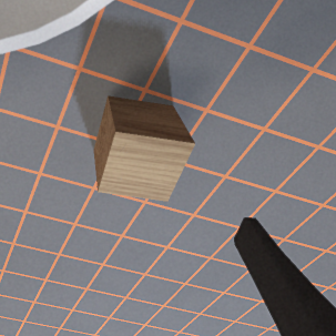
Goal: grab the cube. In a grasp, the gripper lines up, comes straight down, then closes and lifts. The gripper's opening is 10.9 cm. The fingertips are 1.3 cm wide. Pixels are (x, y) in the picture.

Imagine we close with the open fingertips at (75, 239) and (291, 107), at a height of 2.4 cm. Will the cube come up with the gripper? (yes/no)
no
